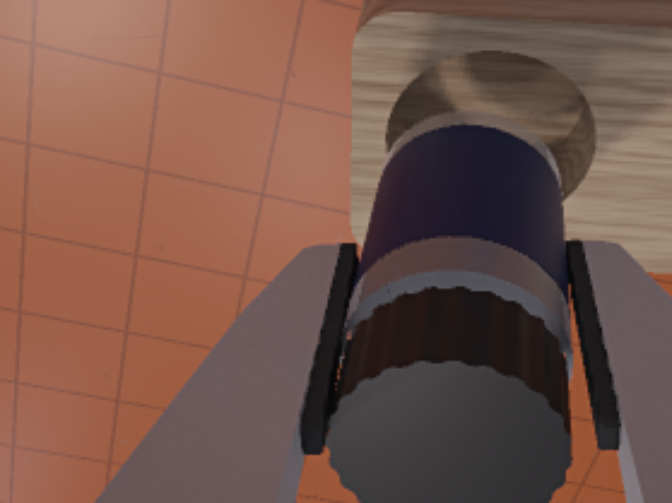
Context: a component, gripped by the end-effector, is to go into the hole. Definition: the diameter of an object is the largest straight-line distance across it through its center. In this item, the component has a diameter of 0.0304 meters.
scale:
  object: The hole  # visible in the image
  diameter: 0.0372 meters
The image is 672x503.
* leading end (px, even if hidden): (471, 181)
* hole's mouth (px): (491, 143)
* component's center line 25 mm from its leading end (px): (462, 279)
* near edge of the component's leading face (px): (469, 114)
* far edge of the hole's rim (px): (492, 225)
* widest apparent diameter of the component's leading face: 154 px
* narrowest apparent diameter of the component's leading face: 127 px
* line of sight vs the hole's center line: 34°
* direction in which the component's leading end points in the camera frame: [0.05, -0.46, 0.89]
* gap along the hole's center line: 8 mm
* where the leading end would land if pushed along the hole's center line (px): (471, 155)
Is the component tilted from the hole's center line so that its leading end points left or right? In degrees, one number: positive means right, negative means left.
3
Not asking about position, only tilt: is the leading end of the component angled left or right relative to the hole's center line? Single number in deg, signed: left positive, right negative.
-3
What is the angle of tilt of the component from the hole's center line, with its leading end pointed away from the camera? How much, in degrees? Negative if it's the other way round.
2
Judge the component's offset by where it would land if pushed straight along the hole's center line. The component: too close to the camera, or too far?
Too far
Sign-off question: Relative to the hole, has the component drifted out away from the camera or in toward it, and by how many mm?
Out away from the camera, 2 mm
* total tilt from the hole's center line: 4°
